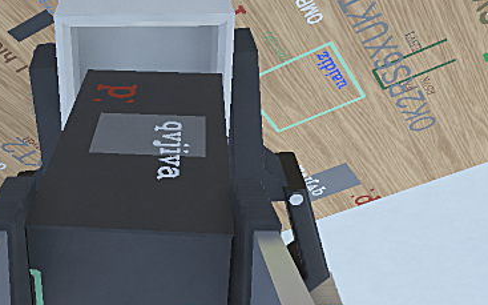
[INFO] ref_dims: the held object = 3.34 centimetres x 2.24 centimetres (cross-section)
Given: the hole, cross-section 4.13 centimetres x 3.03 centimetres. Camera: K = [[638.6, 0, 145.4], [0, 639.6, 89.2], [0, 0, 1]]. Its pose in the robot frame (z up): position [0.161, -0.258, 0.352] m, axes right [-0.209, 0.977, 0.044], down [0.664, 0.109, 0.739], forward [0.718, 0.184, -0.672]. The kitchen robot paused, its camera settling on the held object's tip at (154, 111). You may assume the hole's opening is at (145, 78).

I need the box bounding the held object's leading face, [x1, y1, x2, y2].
[89, 70, 220, 150]
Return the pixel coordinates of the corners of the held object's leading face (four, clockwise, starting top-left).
(89, 70), (220, 74), (216, 150), (92, 145)
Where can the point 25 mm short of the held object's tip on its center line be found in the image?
(146, 161)
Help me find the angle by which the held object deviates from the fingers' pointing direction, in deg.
12.3°
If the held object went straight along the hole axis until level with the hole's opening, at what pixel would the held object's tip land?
(153, 78)
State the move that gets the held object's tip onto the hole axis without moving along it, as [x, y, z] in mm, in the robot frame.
[0.5, -2.3, -0.1]
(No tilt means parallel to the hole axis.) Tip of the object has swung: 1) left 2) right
2
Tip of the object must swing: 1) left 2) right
1
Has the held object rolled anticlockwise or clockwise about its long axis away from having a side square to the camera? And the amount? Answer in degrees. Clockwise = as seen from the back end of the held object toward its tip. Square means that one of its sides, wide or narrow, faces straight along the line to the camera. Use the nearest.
anticlockwise, 7.2°
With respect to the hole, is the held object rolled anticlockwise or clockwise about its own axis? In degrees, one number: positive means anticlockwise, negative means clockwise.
-0.5
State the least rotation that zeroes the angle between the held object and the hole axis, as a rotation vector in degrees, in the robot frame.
[-4, -1, -2]
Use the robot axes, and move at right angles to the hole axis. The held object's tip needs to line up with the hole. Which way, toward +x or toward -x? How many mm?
+x, 0.5 mm
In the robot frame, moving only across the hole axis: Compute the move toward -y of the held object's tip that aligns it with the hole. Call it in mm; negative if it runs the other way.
2.3
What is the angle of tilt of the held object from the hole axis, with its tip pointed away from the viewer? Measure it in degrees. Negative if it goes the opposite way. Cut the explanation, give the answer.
0.3
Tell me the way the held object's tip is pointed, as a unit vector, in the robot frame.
[0.36, 0.20, -0.91]
